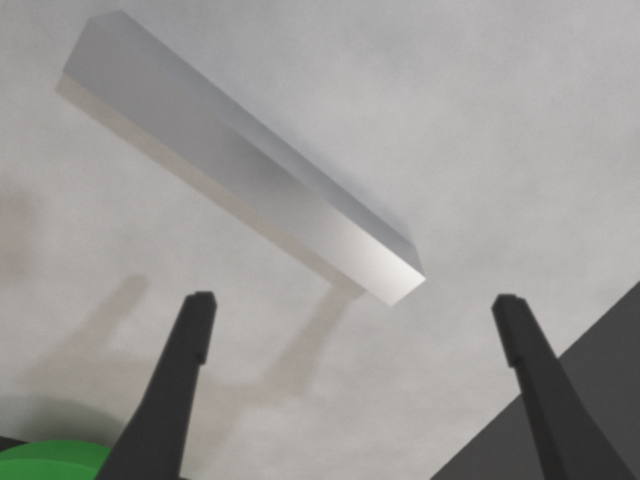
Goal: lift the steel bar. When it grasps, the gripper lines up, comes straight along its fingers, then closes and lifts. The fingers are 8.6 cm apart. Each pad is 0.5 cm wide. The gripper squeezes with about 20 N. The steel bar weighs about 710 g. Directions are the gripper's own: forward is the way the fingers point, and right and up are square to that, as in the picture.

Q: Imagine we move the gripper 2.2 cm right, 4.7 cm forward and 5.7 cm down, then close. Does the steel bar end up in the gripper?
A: No

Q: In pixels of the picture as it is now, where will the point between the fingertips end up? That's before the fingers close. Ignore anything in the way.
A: (389, 285)

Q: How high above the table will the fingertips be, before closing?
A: 1.7 cm

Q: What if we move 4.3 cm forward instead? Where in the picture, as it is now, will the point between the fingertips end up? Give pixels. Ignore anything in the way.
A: (349, 204)

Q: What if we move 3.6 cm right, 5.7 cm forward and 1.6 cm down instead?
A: (431, 211)

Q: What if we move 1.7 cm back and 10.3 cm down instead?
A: (342, 456)

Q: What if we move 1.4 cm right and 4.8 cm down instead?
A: (381, 369)

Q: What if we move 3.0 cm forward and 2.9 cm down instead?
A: (346, 278)

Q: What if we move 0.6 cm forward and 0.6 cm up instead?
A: (354, 271)

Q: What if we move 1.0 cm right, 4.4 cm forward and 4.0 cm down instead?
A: (367, 269)

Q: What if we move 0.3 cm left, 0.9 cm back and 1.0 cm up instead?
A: (345, 306)
